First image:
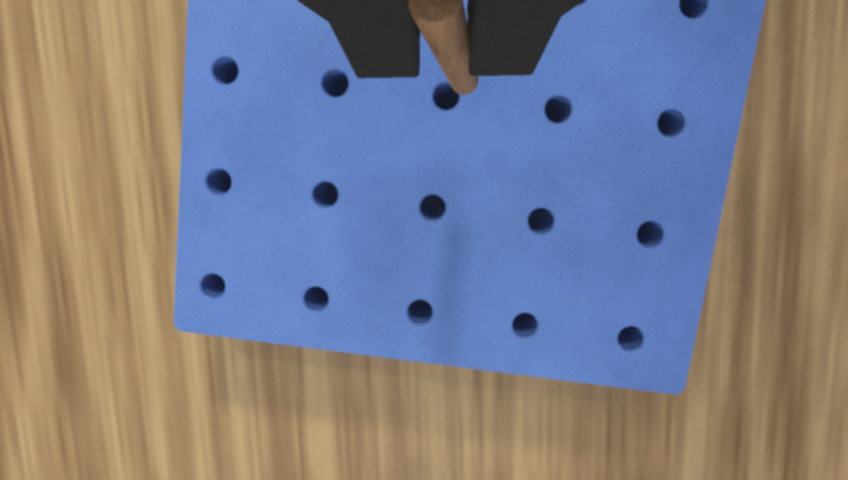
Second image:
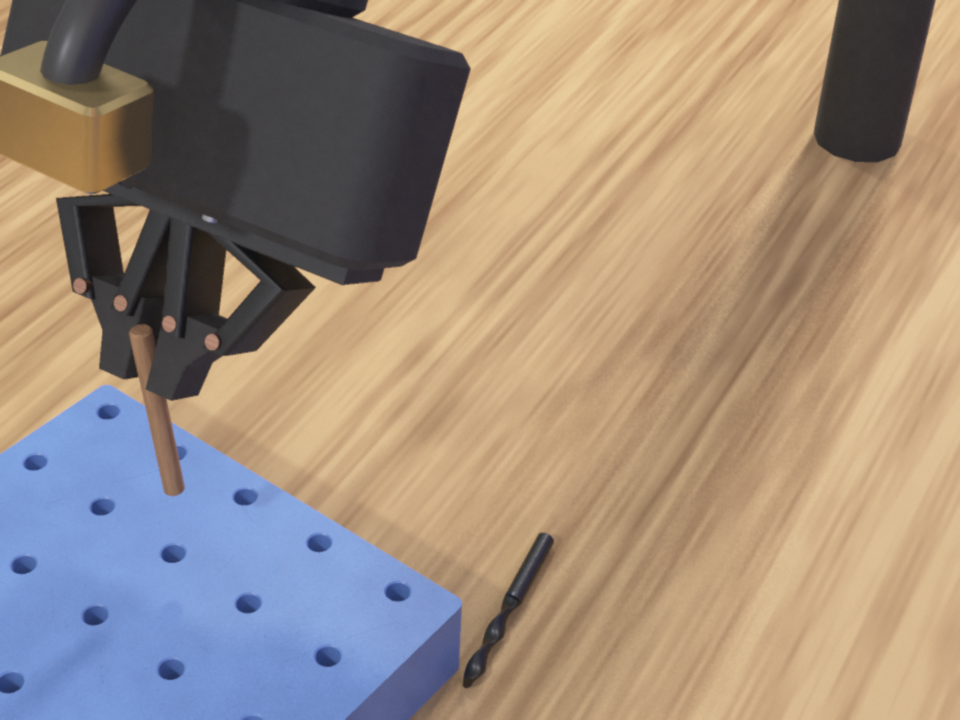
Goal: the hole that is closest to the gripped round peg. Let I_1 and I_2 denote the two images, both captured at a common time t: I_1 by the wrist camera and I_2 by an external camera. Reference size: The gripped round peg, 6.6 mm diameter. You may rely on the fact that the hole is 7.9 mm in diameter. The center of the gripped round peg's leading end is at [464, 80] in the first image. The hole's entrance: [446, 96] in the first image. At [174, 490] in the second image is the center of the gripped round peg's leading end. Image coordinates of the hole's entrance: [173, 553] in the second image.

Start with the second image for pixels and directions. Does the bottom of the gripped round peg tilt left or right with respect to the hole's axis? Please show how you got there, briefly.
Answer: Bottom at [174, 490]
50 mm back along its center line: [147, 362]
If it were straight, that would be at [159, 368]
The difference has a component of 11.2 px left
At about 3.53 px/mm, that's 11.2 / 3.53 = 3.2 mm
Its rear end leans asin(3.2 / 50) = 4° that way, so its bottom points right
So: Right
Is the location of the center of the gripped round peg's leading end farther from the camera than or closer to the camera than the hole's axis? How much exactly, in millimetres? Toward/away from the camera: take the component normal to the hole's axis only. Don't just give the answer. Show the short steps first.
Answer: Bottom at [174, 490], hole at [173, 553]
Gap along the axis ≈ 30.9 mm
Pushed straight in, it lands at [183, 558]
Its miss has a component of 7.0 px closer to the camera
Scale that way ≈ 2.27 px/mm
Offset = 7.0 / 2.27 = 3.1 mm
So: 3.1 mm closer
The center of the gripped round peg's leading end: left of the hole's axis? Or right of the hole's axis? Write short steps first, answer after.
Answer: Bottom at [174, 490], hole at [173, 553]
Gap along the axis ≈ 30.9 mm
Pushed straight in, it lands at [183, 558]
Its miss has a component of 9.2 px right
Scale that way ≈ 3.17 px/mm
Offset = 9.2 / 3.17 = 2.9 mm
So: Right
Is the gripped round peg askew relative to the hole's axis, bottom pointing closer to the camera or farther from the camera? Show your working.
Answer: If it were straight, the gripped round peg would be seen about 45° from end-on
It's seen about 50° from end-on
Its rear end leans 50 - 45 = 5° farther from the camera, so its bottom points closer to the camera
So: Closer
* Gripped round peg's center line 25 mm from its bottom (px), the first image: [456, 59]
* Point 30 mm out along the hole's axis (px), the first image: [446, 80]
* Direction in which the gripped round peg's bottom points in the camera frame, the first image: [0.13, -0.14, 0.98]
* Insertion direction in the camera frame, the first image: [0.04, -0.15, 0.99]
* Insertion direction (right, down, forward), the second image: [-0.04, 0.76, 0.65]
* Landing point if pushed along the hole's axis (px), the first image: [460, 96]
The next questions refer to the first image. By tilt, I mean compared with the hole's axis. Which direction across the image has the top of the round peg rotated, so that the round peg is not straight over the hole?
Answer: Left
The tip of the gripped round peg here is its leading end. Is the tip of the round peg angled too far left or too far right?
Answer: Too far right
